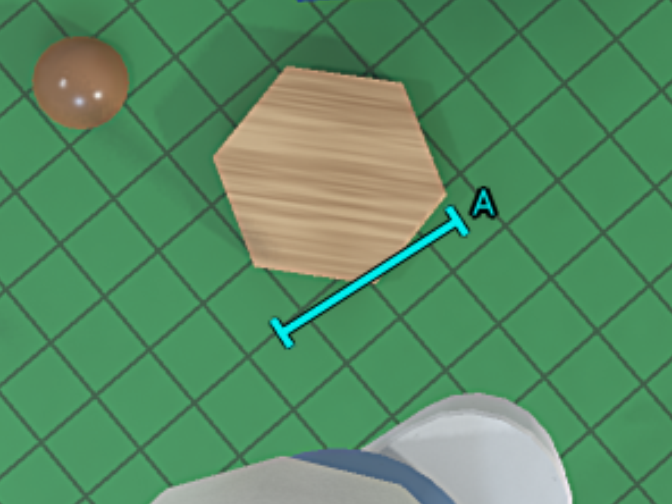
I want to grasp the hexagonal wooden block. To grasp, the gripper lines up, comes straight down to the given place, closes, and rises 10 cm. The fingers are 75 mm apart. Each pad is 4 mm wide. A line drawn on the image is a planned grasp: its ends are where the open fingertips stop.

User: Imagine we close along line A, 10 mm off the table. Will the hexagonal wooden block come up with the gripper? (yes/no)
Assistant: no
